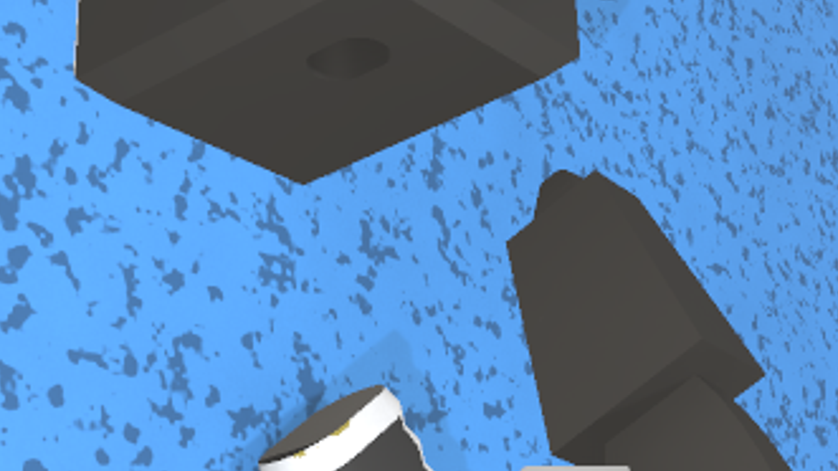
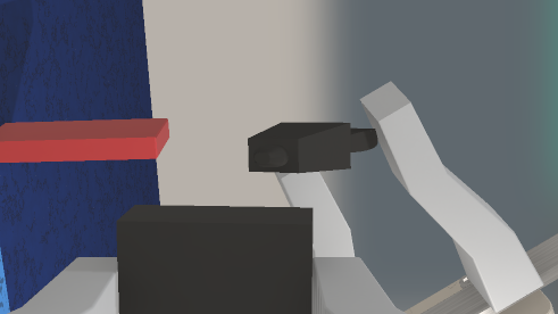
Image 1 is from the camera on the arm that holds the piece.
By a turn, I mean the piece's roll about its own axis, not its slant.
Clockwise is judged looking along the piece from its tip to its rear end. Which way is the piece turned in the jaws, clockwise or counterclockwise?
Clockwise
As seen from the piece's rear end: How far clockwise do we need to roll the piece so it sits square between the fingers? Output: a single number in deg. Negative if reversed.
32.1
